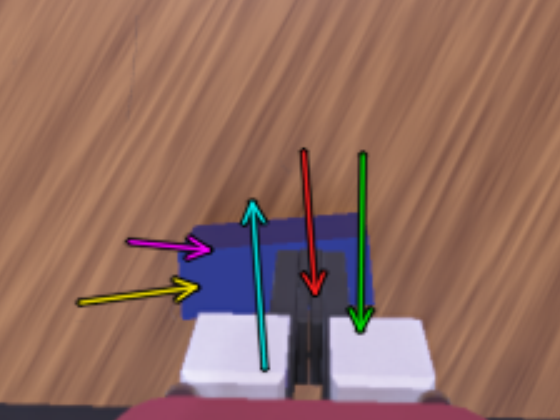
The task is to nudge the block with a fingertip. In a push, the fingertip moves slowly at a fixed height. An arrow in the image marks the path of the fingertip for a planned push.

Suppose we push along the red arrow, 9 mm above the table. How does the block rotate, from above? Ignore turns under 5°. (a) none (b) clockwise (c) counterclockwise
b
